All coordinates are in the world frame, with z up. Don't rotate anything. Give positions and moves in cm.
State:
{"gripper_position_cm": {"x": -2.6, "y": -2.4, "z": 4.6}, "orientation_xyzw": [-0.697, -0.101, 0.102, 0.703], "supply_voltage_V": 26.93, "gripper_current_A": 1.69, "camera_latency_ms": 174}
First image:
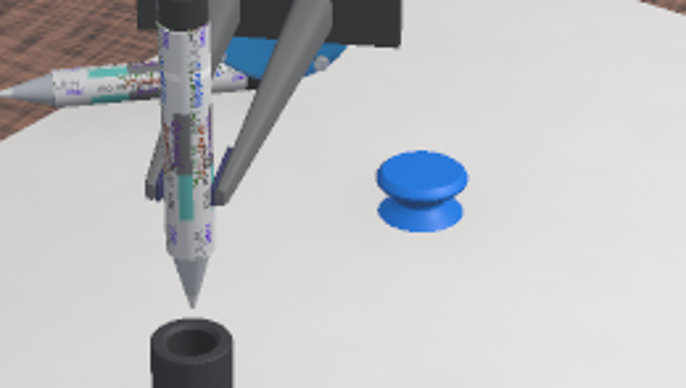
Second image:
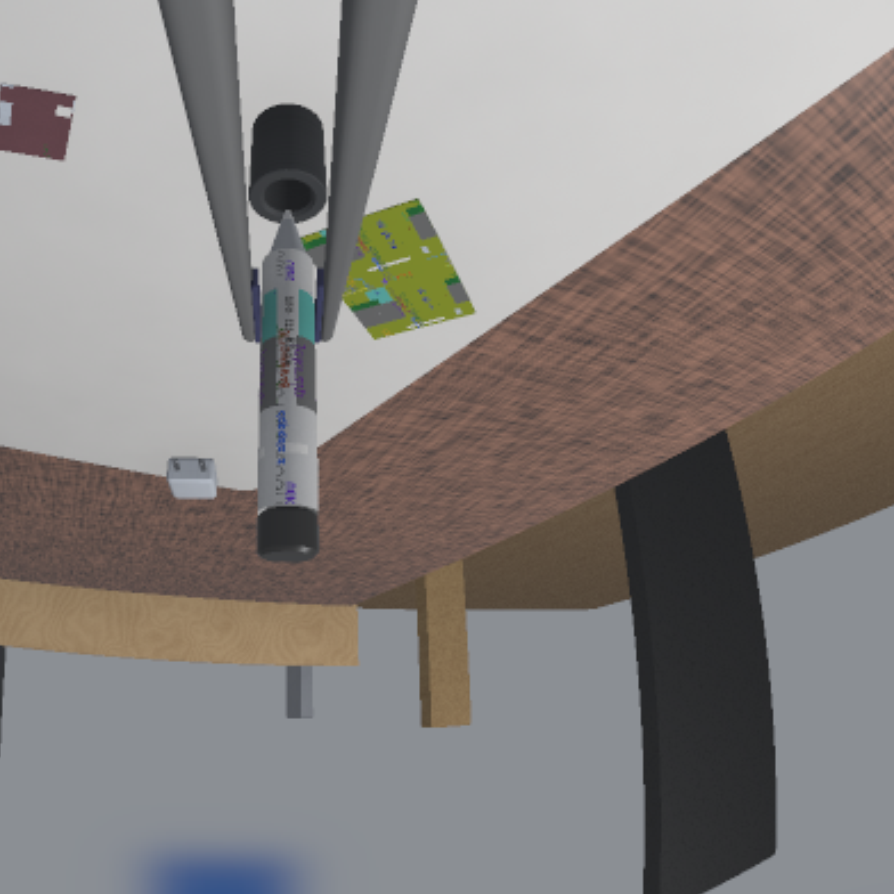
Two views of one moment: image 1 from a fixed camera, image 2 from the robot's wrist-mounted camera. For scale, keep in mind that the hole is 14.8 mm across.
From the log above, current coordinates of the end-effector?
{"x": -2.6, "y": -2.4, "z": 4.6}
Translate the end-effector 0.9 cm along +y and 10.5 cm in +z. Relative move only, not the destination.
{"x": 0.0, "y": 0.9, "z": 10.5}
